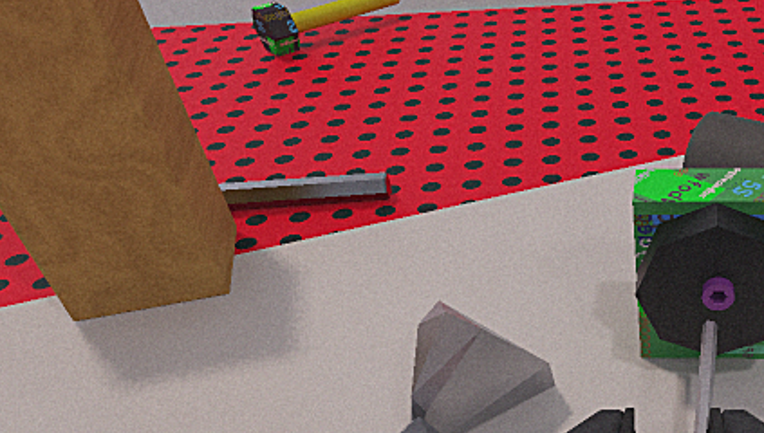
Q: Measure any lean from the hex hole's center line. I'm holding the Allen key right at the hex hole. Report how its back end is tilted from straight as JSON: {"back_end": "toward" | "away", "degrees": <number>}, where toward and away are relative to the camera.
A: {"back_end": "away", "degrees": 4}
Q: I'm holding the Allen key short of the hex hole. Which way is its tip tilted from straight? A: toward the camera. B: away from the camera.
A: A
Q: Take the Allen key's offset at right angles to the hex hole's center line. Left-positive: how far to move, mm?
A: -1.8 mm
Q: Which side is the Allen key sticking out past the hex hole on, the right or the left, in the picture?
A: left
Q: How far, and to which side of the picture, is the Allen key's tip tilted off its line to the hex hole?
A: 4° to the right
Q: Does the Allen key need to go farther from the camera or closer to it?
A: Closer to the camera, by 5.6 mm.
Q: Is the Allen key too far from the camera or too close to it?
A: Too far from the camera, by 5.6 mm.
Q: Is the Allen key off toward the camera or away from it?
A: away
